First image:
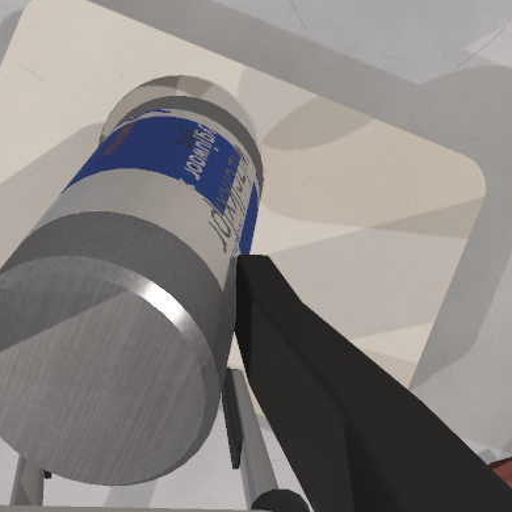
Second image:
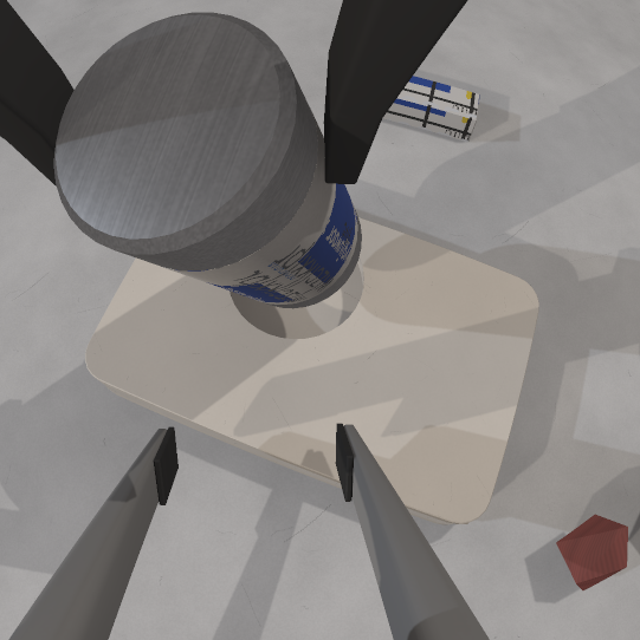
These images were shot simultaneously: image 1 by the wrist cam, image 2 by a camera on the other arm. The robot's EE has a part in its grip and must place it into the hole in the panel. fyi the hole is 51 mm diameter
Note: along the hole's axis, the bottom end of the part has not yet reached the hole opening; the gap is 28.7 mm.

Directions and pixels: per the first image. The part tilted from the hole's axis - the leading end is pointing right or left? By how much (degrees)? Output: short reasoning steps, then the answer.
Leading end at [182, 170]
50 mm back along its center line: [142, 257]
If it were straight, that would be at [195, 184]
The difference has a component of 53.3 px left
At about 4.73 px/mm, that's 53.3 / 4.73 = 11.3 mm
Its back end leans asin(11.3 / 50) = 13° that way, so its leading end points right
=> 13° right
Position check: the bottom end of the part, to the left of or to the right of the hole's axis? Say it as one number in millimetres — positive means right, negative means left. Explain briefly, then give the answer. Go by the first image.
Leading end at [182, 170], hole at [179, 156]
Gap along the axis ≈ 28.7 mm
Pushed straight in, it lands at [177, 165]
Its miss has a component of 1.8 px left
Scale that way ≈ 3.22 px/mm
Offset = 1.8 / 3.22 = 0.6 mm
=> -0.6
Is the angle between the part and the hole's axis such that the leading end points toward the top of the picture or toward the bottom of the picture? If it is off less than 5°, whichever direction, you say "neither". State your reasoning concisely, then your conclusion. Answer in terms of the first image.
Leading end at [182, 170]
50 mm back along its center line: [142, 257]
If it were straight, that would be at [195, 184]
The difference has a component of 74.9 px toward the bottom of the picture
At about 4.74 px/mm, that's 74.9 / 4.74 = 15.8 mm
Its back end leans asin(15.8 / 50) = 18° that way, so its leading end points toward the top of the picture
=> up
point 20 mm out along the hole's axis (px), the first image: [183, 159]
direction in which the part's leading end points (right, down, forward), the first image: [0.22, -0.31, 0.93]
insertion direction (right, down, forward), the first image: [0.00, 0.01, 1.00]
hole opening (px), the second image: [296, 275]
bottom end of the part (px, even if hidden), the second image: [294, 241]
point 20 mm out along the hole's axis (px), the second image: [295, 247]
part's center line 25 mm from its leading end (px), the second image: [273, 221]
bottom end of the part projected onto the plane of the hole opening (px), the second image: [294, 282]
